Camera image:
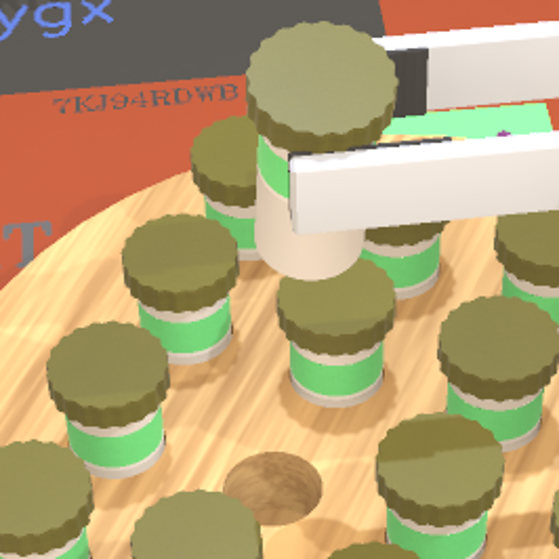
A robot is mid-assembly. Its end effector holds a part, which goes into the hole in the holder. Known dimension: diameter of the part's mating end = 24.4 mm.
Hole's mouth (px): (272, 488)
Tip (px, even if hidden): (308, 239)
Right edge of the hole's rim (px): (322, 486)
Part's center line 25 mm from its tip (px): (315, 164)
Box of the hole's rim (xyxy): [223, 451, 322, 526]
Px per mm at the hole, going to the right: 3.9
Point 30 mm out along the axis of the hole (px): (269, 406)
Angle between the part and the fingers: 87 degrees
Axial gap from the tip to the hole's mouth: 81 mm
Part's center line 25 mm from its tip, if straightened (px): (307, 150)
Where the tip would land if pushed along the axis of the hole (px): (313, 481)

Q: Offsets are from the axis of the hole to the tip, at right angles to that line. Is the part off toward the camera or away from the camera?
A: away from the camera

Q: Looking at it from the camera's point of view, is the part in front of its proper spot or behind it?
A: behind

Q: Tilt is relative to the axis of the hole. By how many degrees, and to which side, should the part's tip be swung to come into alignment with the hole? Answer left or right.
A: 3 degrees, right

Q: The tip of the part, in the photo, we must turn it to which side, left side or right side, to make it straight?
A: right

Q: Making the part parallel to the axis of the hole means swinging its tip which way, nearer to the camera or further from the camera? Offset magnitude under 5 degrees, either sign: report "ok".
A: Nearer
